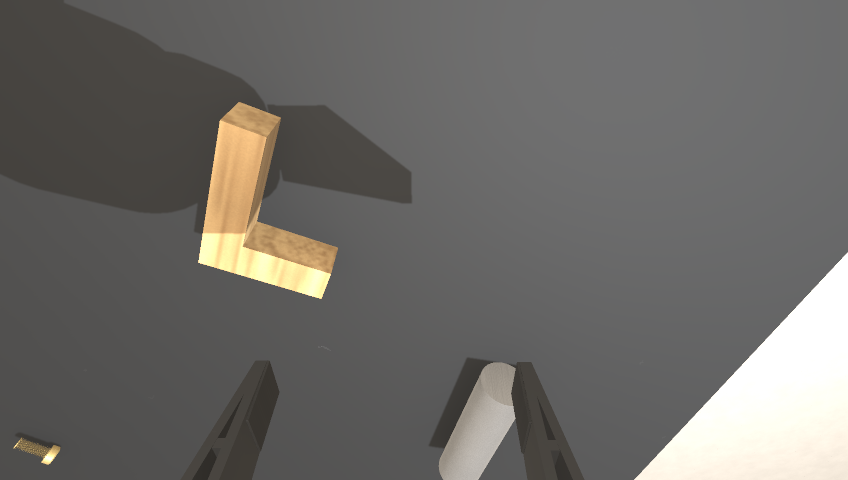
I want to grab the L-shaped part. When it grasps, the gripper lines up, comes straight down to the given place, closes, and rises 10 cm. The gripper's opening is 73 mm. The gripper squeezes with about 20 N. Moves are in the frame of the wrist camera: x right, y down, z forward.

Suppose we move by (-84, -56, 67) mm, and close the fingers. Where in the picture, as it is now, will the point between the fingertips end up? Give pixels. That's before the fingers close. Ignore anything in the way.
(220, 208)

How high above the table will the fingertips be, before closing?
5 mm

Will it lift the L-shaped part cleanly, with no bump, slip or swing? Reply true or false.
true
